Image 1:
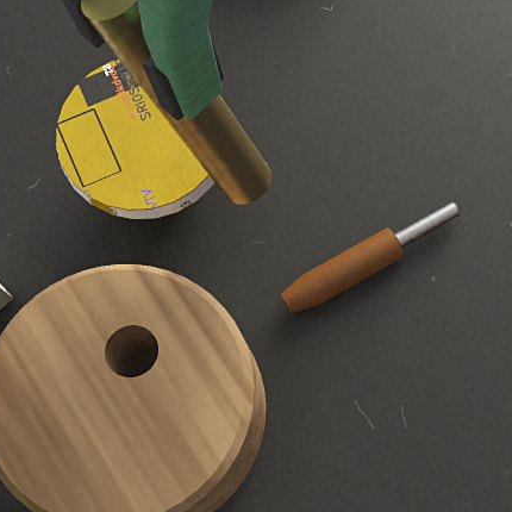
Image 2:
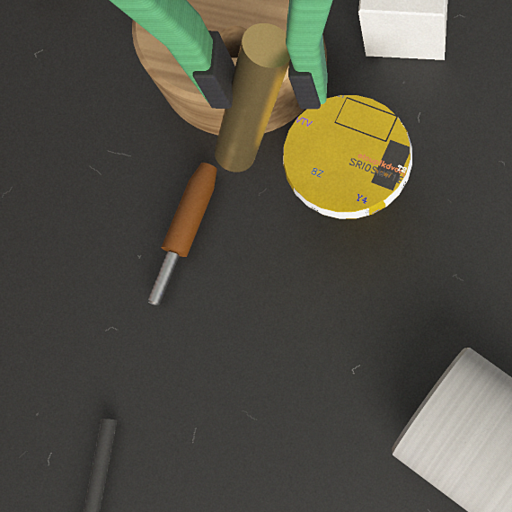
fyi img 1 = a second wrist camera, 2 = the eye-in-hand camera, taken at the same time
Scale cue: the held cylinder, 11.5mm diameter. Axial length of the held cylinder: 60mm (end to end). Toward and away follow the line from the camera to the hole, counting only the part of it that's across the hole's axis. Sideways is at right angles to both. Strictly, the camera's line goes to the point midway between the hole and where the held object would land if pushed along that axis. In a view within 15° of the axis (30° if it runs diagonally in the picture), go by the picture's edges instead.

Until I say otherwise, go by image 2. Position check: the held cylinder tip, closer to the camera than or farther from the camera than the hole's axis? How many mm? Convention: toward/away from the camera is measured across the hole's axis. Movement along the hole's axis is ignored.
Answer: Closer, 41 mm
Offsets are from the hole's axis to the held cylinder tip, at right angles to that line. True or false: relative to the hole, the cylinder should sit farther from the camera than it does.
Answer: True
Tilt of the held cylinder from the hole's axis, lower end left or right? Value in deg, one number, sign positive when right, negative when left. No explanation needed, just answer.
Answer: -19
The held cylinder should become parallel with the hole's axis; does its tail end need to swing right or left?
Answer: Left
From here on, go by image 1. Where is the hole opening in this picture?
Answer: (131, 351)
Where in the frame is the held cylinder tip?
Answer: (247, 181)
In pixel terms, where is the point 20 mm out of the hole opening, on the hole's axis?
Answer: (109, 329)
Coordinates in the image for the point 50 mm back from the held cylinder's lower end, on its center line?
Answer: (138, 31)
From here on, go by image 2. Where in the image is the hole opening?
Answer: (234, 41)
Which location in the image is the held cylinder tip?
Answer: (234, 153)
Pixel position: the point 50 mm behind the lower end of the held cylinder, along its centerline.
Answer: (261, 67)
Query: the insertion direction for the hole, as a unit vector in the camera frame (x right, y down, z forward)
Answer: [-0.02, 0.28, 0.96]
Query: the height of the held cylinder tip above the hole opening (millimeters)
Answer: 10 mm
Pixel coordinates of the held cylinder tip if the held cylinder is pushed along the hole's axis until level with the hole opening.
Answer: (243, 167)
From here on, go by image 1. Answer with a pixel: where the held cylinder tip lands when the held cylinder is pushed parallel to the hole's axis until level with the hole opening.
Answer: (252, 198)
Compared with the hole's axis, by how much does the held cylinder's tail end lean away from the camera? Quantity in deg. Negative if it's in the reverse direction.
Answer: 19
